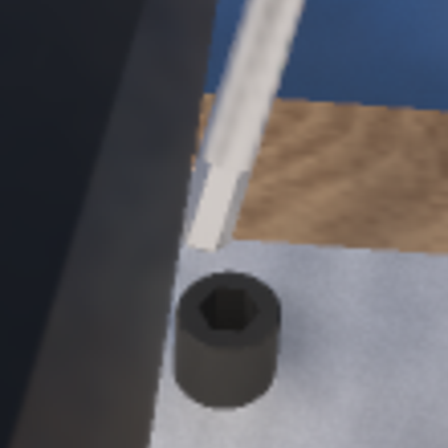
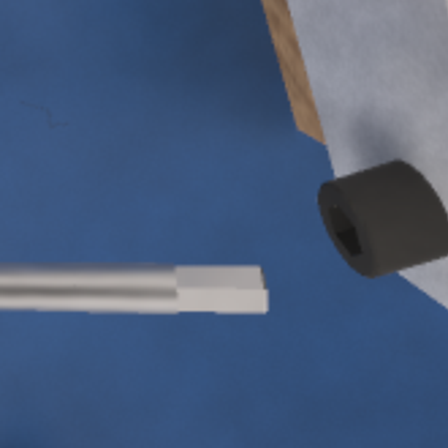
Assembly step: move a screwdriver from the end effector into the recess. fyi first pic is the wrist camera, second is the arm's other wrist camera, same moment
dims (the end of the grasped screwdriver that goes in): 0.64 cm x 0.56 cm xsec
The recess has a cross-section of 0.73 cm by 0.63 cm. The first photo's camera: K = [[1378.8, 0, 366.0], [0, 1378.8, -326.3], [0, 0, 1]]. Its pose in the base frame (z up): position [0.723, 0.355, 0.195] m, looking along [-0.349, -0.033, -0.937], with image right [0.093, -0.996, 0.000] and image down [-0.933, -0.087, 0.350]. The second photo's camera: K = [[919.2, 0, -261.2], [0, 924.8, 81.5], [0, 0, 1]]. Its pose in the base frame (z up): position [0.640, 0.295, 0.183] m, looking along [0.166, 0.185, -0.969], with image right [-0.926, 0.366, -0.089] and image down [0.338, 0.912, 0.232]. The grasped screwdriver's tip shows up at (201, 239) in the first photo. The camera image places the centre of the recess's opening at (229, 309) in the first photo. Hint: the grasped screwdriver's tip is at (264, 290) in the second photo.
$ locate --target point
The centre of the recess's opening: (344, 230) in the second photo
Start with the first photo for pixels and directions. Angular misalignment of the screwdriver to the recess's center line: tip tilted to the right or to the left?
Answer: left

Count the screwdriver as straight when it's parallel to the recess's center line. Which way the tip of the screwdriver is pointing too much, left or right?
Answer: It points too much to the left.

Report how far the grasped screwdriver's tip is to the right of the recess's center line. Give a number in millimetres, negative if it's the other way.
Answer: -4

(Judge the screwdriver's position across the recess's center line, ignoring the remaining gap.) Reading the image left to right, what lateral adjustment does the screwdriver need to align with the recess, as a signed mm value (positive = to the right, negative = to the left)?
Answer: +4 mm

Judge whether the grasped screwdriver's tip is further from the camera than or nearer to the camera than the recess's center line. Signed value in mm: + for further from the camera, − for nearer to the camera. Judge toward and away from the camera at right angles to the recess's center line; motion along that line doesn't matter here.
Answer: -1

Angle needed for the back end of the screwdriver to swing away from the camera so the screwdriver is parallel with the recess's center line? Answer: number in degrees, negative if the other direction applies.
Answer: -15

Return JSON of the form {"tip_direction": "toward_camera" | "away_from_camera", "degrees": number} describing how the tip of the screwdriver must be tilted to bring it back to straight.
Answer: {"tip_direction": "away_from_camera", "degrees": 15}

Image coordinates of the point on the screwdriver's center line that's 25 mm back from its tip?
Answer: (265, 32)

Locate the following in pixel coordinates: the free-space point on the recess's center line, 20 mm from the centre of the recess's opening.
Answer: (239, 171)

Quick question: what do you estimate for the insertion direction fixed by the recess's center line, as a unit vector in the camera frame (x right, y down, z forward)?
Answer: [-0.09, 0.93, 0.35]

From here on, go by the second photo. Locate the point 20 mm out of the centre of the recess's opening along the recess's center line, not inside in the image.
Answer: (181, 279)

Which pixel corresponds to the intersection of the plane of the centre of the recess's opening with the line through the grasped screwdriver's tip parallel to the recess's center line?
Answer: (358, 262)

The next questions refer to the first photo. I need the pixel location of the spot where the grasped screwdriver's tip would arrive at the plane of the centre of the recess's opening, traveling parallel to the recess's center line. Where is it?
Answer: (196, 316)

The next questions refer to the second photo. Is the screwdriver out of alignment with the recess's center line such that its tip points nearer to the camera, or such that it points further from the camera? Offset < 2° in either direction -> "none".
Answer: nearer

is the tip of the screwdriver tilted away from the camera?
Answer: no

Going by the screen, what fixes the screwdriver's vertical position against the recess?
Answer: Bring it higher
